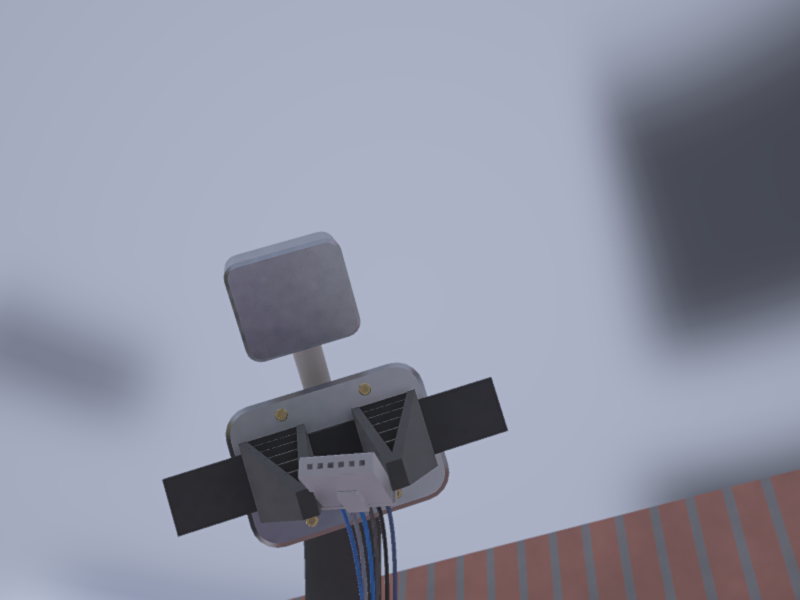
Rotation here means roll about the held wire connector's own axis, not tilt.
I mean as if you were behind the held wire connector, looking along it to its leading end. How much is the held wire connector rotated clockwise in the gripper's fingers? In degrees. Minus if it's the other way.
-18
